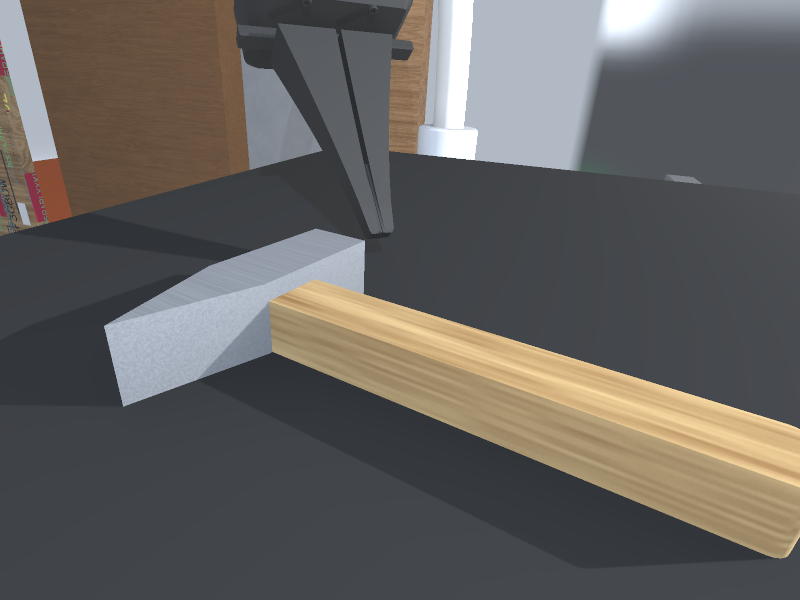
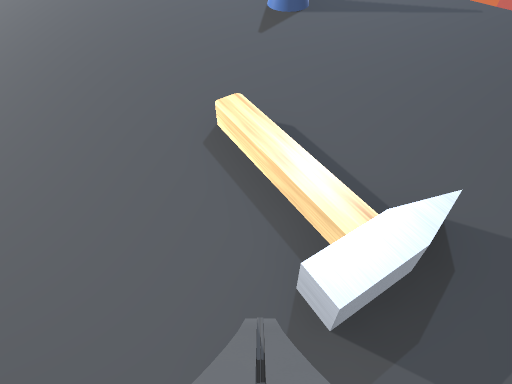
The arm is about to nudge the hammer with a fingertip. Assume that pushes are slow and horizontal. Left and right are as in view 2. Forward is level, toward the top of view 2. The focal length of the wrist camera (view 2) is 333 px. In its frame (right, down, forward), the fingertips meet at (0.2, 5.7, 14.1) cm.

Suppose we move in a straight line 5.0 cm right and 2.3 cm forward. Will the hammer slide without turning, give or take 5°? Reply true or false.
false
